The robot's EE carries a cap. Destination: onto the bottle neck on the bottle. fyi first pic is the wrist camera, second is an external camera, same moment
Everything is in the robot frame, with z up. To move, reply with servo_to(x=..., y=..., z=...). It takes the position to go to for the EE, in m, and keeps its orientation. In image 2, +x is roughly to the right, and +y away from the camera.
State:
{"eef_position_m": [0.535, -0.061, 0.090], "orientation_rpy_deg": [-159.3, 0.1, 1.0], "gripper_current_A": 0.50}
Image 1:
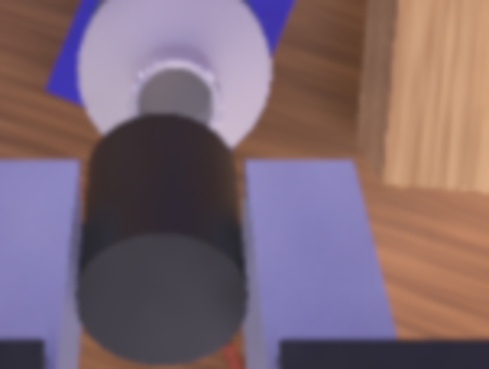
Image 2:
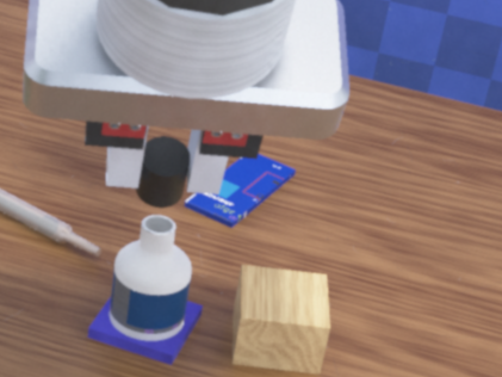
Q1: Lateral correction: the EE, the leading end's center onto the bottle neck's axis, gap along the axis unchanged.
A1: servo_to(x=0.537, y=-0.057, z=0.090)
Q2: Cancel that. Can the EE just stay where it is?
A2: servo_to(x=0.535, y=-0.061, z=0.090)
